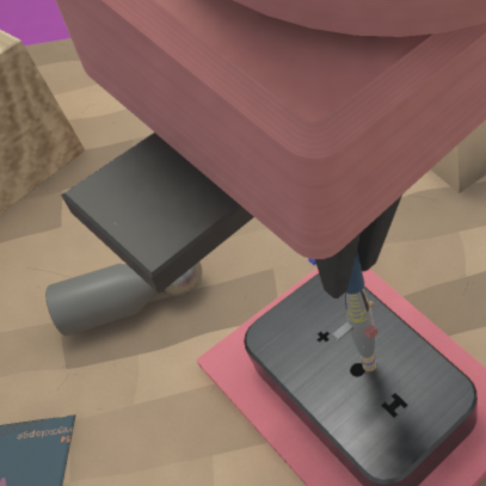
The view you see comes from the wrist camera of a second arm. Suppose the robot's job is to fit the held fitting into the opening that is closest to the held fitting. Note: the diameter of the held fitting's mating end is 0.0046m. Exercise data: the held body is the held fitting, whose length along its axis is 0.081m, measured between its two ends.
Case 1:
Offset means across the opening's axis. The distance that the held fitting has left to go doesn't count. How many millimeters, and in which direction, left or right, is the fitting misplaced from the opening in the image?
4 mm, right
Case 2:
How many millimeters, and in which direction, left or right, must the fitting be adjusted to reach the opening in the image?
4 mm, left
